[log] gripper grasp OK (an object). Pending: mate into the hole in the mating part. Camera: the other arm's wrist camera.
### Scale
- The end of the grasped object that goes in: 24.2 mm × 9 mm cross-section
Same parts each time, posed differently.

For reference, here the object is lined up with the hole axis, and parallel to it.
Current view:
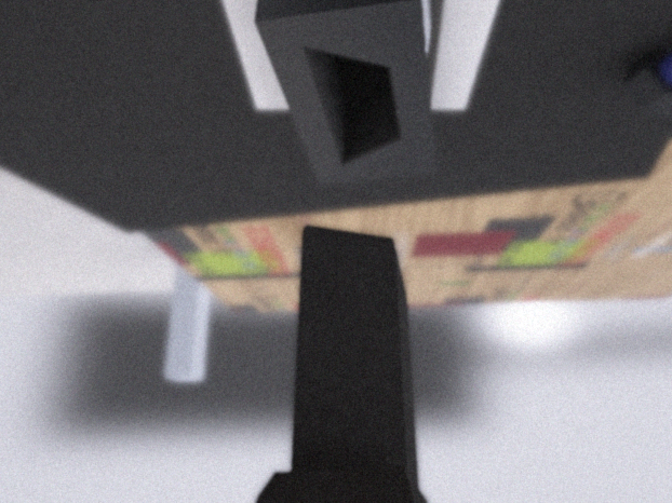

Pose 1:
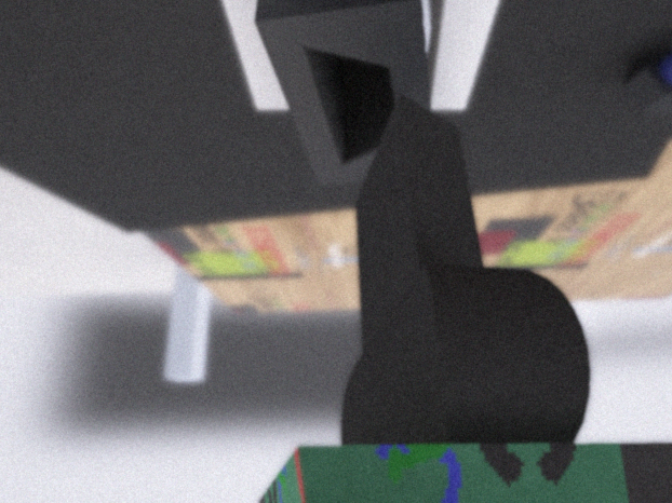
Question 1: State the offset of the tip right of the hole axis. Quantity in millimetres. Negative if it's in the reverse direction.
+6
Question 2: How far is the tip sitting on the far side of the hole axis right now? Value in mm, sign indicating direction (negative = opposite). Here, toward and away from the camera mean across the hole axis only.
-1
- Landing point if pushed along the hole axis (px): (403, 105)
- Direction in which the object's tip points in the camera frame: [-0.05, -0.83, 0.56]

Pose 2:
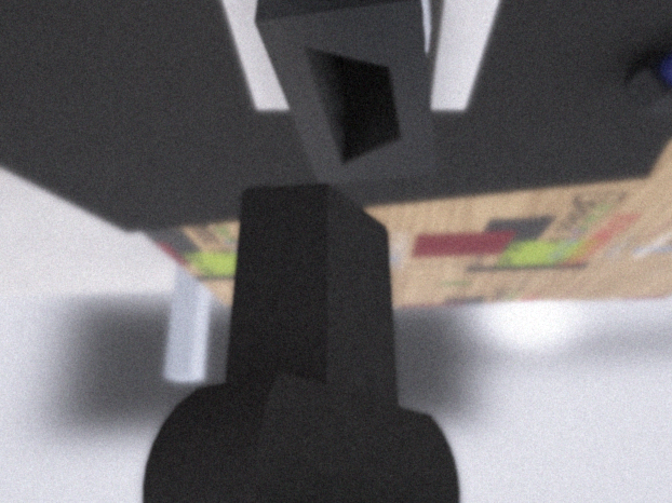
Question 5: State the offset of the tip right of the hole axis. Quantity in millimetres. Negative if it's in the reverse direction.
-4
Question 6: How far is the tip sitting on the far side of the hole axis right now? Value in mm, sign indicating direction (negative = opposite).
+3
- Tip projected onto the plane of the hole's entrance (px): (332, 121)
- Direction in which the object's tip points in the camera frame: [-0.03, -0.86, 0.52]
